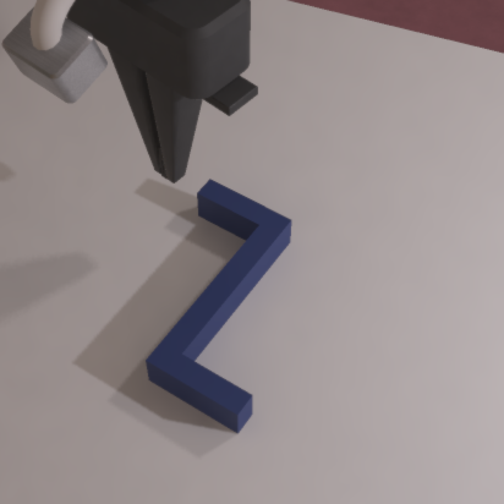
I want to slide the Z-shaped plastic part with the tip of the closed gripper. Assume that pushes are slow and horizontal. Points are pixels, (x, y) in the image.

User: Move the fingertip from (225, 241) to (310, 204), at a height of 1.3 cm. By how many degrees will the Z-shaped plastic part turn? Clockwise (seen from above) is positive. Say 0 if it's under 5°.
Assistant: 18
